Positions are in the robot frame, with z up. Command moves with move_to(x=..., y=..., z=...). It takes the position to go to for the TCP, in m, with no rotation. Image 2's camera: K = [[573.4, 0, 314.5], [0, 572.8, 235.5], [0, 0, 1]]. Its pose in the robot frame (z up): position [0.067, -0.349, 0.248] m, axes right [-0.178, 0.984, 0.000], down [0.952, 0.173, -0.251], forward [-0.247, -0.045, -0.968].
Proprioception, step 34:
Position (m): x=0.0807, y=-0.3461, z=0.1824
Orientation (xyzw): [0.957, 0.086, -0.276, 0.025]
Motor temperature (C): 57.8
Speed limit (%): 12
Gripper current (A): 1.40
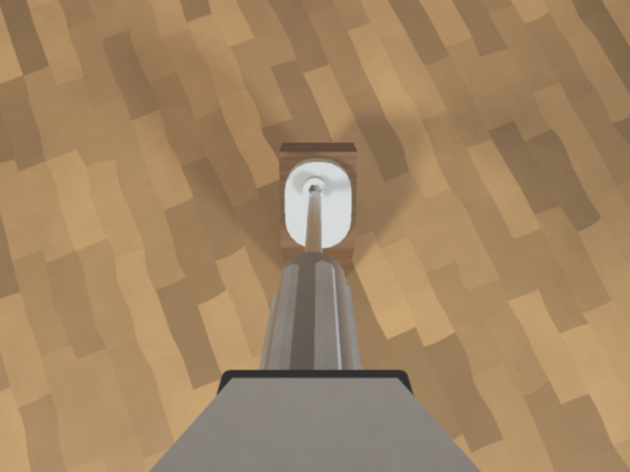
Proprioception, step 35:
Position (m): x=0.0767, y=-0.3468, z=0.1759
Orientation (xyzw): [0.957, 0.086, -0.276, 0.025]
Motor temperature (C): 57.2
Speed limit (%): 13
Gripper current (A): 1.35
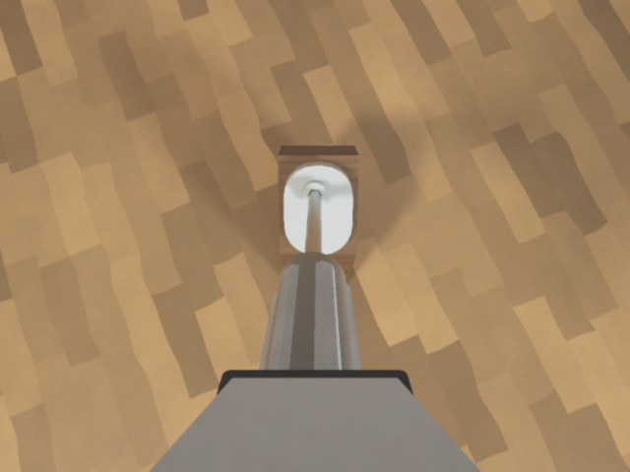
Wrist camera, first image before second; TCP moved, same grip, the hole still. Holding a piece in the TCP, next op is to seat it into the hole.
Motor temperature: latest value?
57.2 C
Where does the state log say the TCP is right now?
x=0.0767, y=-0.3468, z=0.1759
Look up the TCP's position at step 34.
x=0.0807, y=-0.3461, z=0.1824
